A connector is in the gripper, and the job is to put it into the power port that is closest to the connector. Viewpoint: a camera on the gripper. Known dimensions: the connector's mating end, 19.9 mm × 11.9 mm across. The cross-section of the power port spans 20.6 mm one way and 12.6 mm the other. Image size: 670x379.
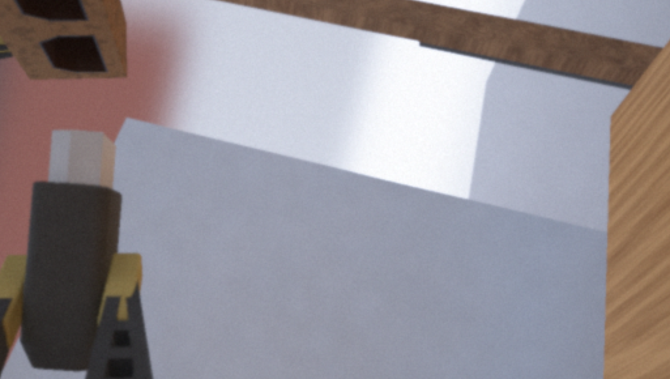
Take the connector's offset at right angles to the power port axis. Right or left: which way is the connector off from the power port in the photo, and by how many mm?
Right, 2.5 mm

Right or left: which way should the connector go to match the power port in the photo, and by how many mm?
Left, 2.5 mm

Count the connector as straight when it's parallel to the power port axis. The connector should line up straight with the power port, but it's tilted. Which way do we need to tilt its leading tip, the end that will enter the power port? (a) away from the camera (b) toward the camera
a

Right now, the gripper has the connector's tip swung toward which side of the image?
Right

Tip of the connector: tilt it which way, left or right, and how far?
5° to the left

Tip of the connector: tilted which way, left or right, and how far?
5° to the right

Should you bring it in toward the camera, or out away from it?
Out away from it

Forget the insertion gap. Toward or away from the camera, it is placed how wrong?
Too much toward the camera

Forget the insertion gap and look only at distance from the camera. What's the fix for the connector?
Move it away from the camera.
